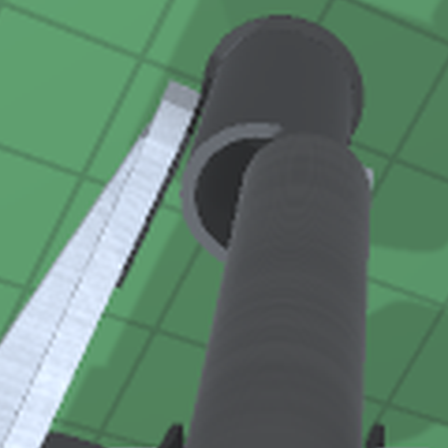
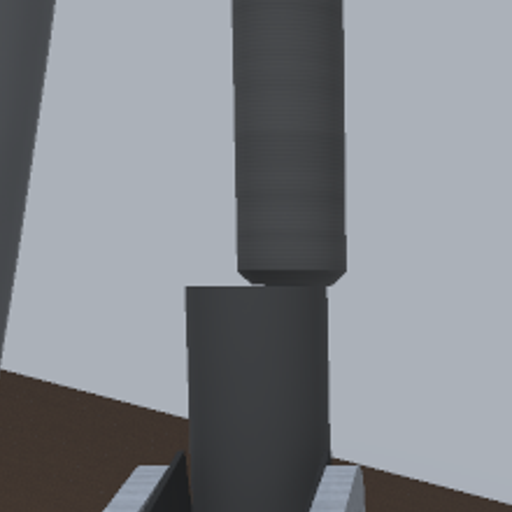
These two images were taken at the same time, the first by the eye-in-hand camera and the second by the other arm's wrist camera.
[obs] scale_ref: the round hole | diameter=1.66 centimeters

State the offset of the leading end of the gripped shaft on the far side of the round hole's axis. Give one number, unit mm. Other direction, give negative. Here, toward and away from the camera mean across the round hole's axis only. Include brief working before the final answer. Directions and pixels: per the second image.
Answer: The second image: tip at (292, 285), round hole at (256, 286)
The first image: tip at (307, 188), round hole at (261, 199)
Let g be the gap along the axis, d the offset away from the second image's camera, and s the offset to the right in the second image
s ≈ 5.1 mm
In the second image it looks 0.2 mm out along the axis: 1.0 g = 0.2
In the first image it looks -2.6 mm out along the axis: 0.36 g - 0.93 d + 0.03 s = -2.6
Solving: g = 0.2 mm, d = 3.0 mm
=> 3.0
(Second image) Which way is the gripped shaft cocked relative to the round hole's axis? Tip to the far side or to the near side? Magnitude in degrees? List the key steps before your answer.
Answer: Tip at (292, 285)
30 mm back along its center line: (289, 77)
If it were straight, that would be at (287, 76)
The difference has a component of 0.7 px to the far side
At about 1.15 px/mm, that's 0.7 / 1.15 = 0.6 mm
Its back end leans asin(0.6 / 30) = 1° that way, so its tip points to the near side
=> 1° to the near side
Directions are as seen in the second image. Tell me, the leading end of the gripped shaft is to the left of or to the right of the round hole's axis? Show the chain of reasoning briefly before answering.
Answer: Tip at (292, 285), round hole at (256, 286)
Gap along the axis ≈ 0.2 mm
Pushed straight in, it lands at (292, 286)
Its miss has a component of 35.8 px right
Scale that way ≈ 6.96 px/mm
Offset = 35.8 / 6.96 = 5.1 mm
=> Right
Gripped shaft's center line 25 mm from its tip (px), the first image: (298, 260)
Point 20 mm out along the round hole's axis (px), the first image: (249, 259)
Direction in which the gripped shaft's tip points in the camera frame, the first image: [-0.14, -0.42, 0.90]
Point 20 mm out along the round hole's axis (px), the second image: (253, 145)
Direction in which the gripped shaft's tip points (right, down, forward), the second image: [0.00, 0.99, 0.10]
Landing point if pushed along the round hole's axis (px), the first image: (307, 187)
